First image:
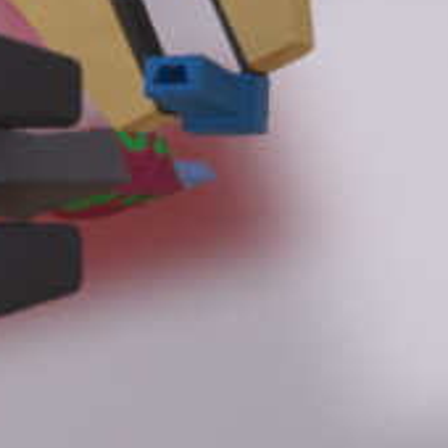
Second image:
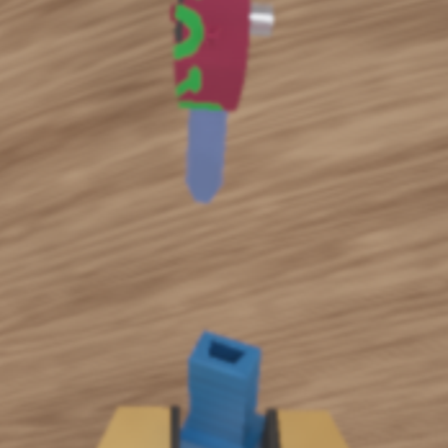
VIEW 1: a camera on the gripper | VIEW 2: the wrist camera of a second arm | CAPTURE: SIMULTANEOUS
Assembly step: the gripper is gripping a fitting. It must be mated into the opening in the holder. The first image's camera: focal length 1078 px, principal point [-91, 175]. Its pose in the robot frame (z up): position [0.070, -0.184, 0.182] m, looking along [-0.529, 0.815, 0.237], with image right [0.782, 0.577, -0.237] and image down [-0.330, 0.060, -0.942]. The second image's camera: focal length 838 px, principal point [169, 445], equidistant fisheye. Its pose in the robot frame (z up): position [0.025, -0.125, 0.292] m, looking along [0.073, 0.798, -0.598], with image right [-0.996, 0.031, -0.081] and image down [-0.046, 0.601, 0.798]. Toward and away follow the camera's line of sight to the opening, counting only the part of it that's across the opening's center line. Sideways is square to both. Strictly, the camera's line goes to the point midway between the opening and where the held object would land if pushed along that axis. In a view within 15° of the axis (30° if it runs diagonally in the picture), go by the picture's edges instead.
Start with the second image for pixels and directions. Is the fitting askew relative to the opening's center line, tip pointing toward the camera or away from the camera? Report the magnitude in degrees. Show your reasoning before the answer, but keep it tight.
If it were straight, the fitting would be seen about 48° from end-on
It's seen about 56° from end-on
Its rear end leans 56 - 48 = 8° away from the camera, so its tip points toward the camera
Answer: 8° toward
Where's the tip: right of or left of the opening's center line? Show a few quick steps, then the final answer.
Tip at [202, 200], opening at [224, 352]
Gap along the axis ≈ 9.9 mm
Pushed straight in, it lands at [203, 253]
Its miss has a component of 21.8 px left
Scale that way ≈ 7.62 px/mm
Offset = 21.8 / 7.62 = 2.9 mm
Answer: Left
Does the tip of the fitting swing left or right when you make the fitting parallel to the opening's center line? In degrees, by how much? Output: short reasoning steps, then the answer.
Tip at [202, 200]
20 mm back along its center line: [211, 60]
If it were straight, that would be at [200, 71]
The difference has a component of 10.4 px right
At about 8.79 px/mm, that's 10.4 / 8.79 = 1.2 mm
Its rear end leans asin(1.2 / 20) = 3° that way, so its tip points left
Answer: 3° right
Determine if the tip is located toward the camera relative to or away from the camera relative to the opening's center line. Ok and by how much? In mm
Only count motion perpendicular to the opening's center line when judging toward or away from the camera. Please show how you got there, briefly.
The second image: tip at [202, 200], opening at [224, 352]
The first image: tip at [202, 175], opening at [170, 74]
Let g be the gap along the axis, d the offset away from the second image's camera, and s the offset to the right in the second image
s ≈ -2.9 mm
In the second image it looks 19.7 mm out along the axis: 0.62 g + 0.79 d + 0.02 s = 19.7
In the first image it looks -9.1 mm out along the axis: 0.46 g - 0.7 d + 0.55 s = -9.1
Solving: g = 9.9 mm, d = 17.2 mm
Answer: 17.2 mm away
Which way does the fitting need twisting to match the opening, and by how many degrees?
Clockwise, 19°
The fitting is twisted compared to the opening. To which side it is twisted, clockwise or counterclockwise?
Counterclockwise
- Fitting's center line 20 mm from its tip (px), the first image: [126, 175]
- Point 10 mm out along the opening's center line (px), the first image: [138, 56]
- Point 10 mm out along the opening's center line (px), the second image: [226, 299]
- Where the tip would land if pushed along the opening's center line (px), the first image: [232, 187]
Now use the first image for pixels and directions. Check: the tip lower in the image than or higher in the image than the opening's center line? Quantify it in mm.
9.6 mm lower
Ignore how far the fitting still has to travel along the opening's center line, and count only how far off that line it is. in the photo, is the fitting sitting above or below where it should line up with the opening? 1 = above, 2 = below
2
